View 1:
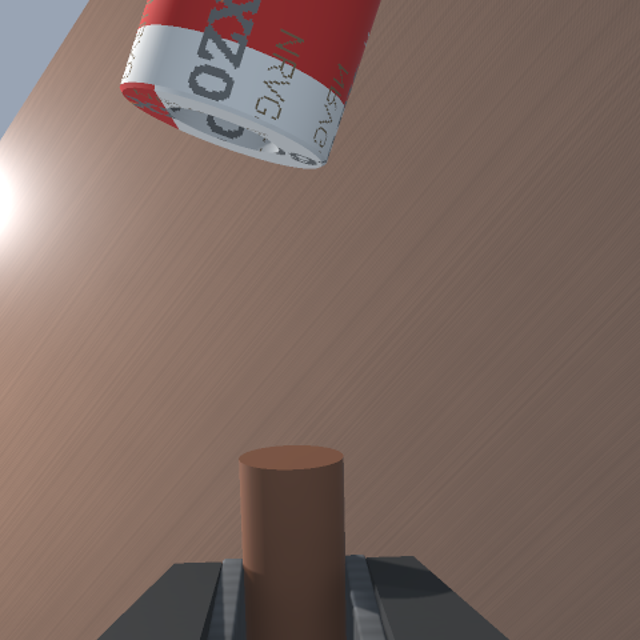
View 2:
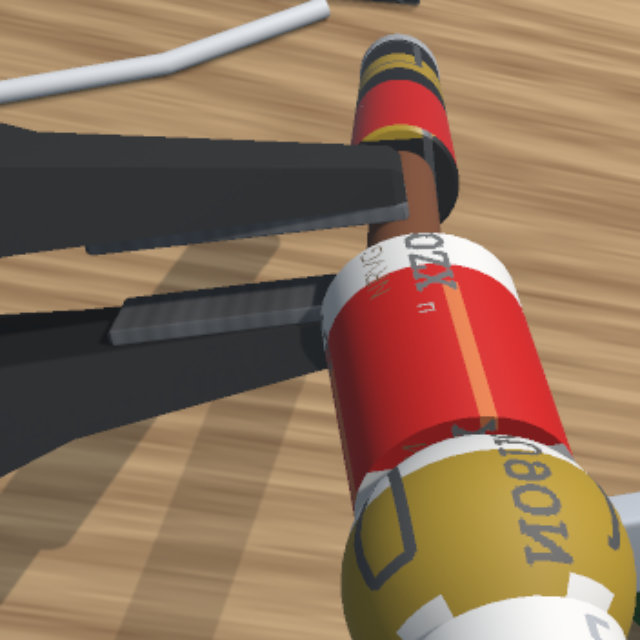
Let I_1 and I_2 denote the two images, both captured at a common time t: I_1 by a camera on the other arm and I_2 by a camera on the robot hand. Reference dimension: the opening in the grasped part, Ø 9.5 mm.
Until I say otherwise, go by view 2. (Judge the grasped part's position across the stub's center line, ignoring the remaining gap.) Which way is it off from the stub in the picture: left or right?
Right
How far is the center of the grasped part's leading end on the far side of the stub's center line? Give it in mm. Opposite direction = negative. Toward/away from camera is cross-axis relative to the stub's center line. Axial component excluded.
-4.8
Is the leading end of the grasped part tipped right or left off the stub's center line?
Left
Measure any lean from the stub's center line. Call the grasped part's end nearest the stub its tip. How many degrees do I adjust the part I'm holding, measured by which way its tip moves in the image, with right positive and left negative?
7.3°
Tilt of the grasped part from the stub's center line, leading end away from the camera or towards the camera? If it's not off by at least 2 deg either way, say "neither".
Towards
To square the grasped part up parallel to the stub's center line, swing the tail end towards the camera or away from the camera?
Towards
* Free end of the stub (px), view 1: (291, 456)
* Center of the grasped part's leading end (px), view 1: (223, 130)
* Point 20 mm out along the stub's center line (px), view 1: (284, 213)
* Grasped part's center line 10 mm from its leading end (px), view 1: (262, 9)
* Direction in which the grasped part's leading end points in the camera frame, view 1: [-0.32, 0.94, 0.07]
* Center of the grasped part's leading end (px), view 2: (420, 314)
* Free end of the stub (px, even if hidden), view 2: (406, 281)
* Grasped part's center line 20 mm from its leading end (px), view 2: (460, 470)
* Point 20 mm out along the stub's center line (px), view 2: (407, 342)
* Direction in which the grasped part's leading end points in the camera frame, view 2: [-0.25, -0.71, 0.66]
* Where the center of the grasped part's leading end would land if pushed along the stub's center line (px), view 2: (415, 236)
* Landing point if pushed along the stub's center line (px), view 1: (236, 453)
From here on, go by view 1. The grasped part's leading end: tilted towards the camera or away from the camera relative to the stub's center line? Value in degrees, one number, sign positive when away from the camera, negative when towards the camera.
-5.1
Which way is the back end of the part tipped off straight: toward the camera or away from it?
The back end is tipped away from the camera.
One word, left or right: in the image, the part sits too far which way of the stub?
left
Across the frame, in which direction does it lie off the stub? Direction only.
left
